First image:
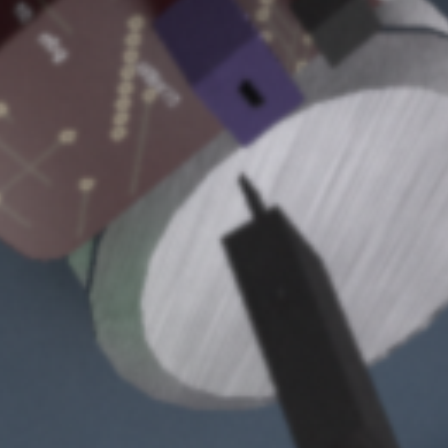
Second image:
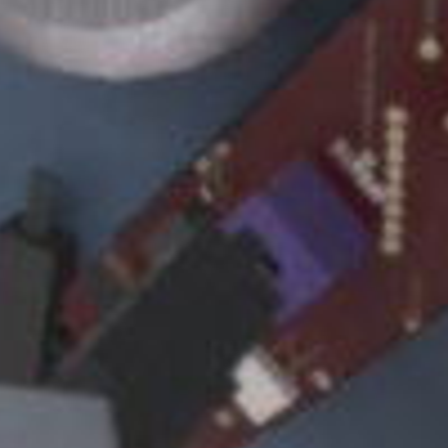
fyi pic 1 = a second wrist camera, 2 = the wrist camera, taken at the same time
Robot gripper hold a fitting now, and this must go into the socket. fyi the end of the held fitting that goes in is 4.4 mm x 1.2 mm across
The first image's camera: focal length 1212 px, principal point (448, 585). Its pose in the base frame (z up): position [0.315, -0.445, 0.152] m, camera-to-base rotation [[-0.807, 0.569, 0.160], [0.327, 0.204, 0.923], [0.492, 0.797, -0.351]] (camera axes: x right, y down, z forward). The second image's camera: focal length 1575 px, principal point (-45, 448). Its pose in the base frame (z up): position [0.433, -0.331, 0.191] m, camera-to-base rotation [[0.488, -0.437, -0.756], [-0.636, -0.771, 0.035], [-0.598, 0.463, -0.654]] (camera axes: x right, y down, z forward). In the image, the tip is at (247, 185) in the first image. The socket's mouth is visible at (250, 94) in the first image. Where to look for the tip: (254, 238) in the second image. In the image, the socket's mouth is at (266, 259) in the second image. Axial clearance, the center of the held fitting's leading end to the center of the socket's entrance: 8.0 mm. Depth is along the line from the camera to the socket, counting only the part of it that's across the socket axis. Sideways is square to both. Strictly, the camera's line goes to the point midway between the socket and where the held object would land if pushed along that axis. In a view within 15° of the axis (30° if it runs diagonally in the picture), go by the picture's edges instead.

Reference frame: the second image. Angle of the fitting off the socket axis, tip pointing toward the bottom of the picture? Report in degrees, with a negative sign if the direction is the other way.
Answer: -6
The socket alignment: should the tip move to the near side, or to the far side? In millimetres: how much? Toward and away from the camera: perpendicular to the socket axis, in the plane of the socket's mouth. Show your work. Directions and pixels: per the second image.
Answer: The second image: tip at (254, 238), socket at (266, 259)
The first image: tip at (247, 185), socket at (250, 94)
Let g be the gap along the axis, d the offset away from the second image's camera, and s the offset downward in the second image
s ≈ -2.7 mm
In the second image it looks -0.5 mm out along the axis: 0.59 g + 0.81 d + 0.01 s = -0.5
In the first image it looks 7.9 mm out along the axis: 0.72 g - 0.04 d - 0.69 s = 7.9
Solving: g = 8.0 mm, d = -6.4 mm
Answer: 6.4 mm to the far side
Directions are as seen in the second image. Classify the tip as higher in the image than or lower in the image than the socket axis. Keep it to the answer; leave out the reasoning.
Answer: Higher
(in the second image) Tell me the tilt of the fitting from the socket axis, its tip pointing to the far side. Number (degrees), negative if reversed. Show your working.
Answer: If it were straight, the fitting would be seen about 36° from end-on
It's seen about 29° from end-on
Its rear end leans 36 - 29 = 7° to the near side, so its tip points to the far side
Answer: 7
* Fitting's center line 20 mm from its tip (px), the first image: (295, 308)
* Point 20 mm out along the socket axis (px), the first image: (327, 209)
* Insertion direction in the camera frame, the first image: [-0.49, -0.80, 0.35]
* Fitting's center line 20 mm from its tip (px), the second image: (191, 316)
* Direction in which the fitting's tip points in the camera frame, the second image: [0.45, -0.48, 0.75]
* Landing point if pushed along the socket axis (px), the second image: (289, 210)
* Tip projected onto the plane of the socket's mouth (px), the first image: (219, 140)
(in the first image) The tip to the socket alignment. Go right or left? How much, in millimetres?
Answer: 6.2 mm right
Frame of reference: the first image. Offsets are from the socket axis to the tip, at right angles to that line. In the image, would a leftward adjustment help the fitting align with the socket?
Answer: No
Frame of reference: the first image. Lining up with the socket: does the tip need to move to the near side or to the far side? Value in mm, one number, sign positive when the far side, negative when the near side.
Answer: -3.3
